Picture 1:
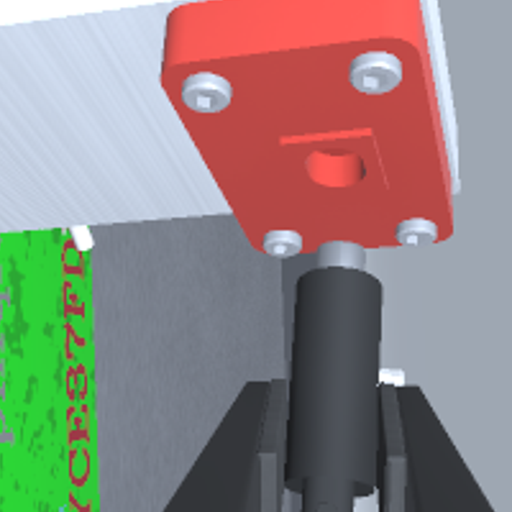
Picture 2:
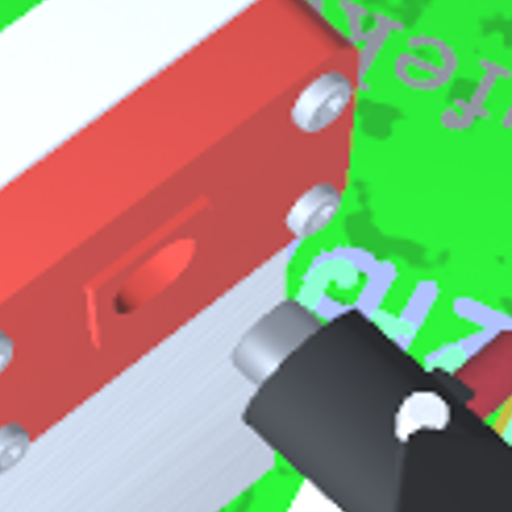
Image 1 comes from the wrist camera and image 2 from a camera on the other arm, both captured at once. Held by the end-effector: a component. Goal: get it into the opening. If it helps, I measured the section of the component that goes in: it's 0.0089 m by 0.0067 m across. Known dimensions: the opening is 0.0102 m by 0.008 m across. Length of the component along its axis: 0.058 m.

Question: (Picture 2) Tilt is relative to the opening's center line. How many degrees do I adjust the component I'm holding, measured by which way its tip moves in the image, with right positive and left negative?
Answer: 3°
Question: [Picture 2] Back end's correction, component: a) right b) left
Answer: b
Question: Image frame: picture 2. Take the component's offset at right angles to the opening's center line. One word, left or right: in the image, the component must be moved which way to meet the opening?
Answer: left
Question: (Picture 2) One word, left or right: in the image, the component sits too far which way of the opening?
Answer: right
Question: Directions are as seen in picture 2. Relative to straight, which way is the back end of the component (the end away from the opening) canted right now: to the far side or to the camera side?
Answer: Far side
